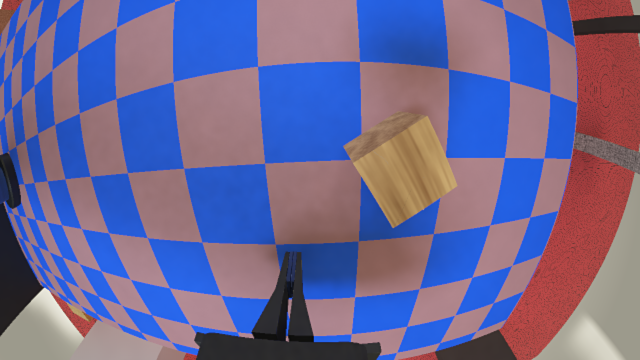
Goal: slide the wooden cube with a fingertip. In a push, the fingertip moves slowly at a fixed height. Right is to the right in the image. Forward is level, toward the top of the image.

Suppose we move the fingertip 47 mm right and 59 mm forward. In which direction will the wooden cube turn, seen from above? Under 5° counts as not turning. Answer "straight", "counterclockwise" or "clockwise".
straight

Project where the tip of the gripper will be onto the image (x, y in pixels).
[374, 175]
